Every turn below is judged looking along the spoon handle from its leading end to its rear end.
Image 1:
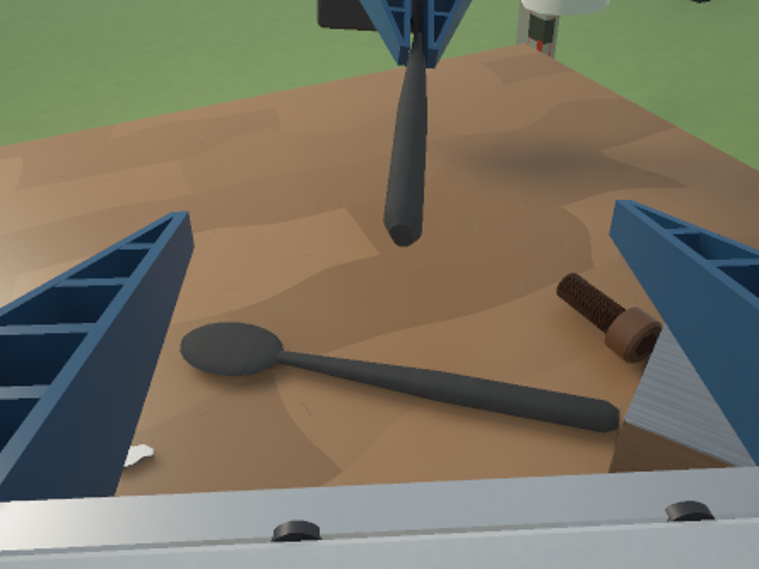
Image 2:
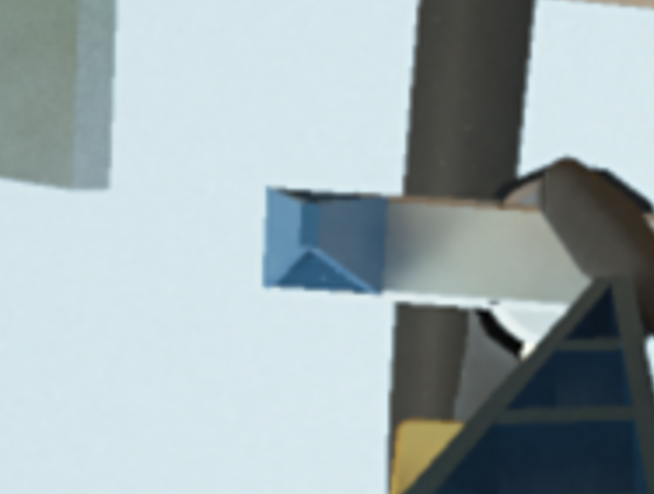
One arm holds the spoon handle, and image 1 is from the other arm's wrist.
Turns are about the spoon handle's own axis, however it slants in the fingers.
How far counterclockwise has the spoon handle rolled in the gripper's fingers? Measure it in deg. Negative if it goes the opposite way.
27
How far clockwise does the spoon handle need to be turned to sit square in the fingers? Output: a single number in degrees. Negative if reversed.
27
